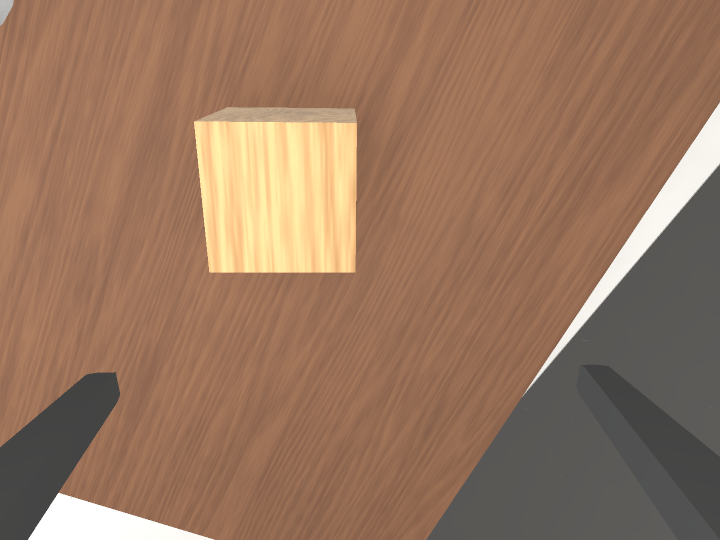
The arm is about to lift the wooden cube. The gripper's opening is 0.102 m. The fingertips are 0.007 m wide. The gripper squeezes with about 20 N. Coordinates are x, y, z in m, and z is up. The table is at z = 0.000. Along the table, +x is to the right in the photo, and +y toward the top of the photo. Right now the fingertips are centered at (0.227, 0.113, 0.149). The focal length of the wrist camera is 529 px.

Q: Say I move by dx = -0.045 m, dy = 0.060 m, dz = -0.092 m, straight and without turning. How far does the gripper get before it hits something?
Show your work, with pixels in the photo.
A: Path of the gripper's tip: (350, 379) to (214, 78)
Height above the table: 0.149 m to 0.057 m
Nothing is in the way.
Answer: All the way
